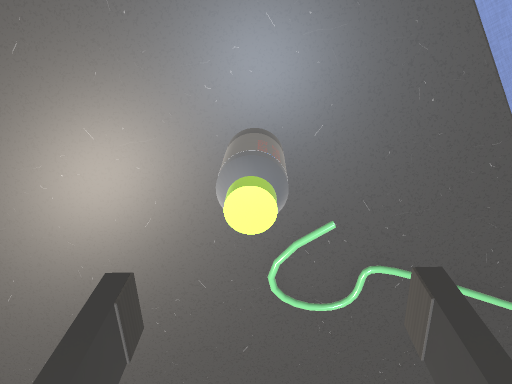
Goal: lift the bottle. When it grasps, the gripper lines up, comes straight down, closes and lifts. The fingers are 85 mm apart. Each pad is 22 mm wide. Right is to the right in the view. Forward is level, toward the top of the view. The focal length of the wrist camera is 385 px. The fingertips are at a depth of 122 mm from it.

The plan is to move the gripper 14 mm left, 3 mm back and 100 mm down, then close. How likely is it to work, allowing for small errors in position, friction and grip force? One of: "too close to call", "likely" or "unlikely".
likely

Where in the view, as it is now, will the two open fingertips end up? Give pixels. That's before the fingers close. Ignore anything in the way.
[168, 190] and [319, 186]

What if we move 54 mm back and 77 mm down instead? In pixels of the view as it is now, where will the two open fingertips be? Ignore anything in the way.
[192, 290] and [345, 288]

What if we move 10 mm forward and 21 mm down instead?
[153, 241] and [391, 236]

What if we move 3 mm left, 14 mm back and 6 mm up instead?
[130, 348] and [398, 345]

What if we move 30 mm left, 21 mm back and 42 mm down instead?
[106, 277] and [298, 274]

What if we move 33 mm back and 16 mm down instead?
[161, 343] and [380, 341]

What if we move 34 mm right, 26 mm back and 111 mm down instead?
[254, 218] and [395, 215]

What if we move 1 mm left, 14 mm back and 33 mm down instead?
[165, 276] and [373, 272]
